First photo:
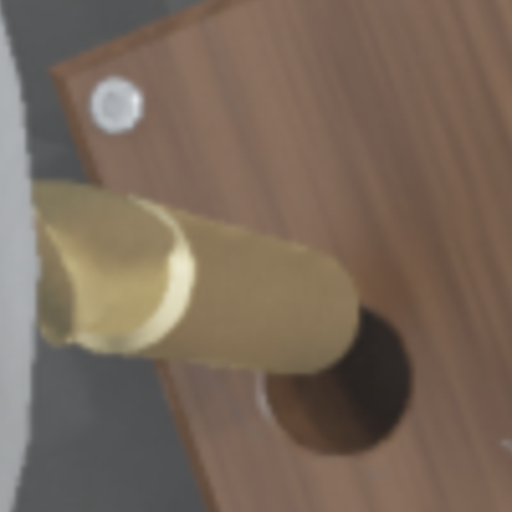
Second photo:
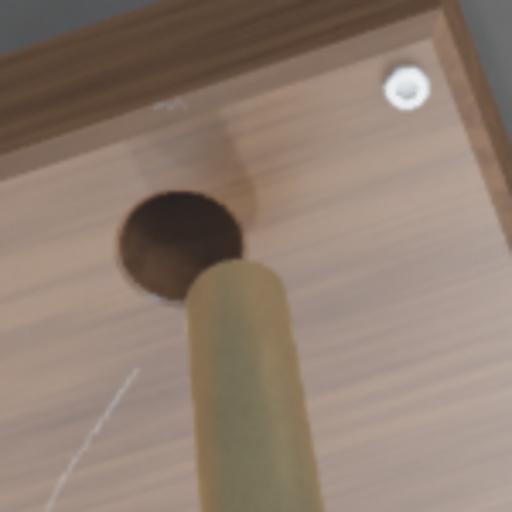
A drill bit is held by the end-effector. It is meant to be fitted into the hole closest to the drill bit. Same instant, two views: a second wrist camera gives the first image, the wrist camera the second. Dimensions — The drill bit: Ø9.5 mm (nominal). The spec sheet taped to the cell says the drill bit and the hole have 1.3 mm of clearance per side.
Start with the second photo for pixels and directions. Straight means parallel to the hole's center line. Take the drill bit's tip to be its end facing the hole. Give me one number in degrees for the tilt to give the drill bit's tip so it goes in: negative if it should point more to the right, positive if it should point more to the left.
-7.7°
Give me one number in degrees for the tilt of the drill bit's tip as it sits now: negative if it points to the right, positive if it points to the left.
+7.7°
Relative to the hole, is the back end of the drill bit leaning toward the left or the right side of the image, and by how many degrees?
Toward the right side, 7.7 degrees
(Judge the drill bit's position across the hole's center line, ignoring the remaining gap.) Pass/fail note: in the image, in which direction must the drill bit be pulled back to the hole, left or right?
Left
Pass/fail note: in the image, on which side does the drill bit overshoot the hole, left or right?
Right
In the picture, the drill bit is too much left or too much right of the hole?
Too much right
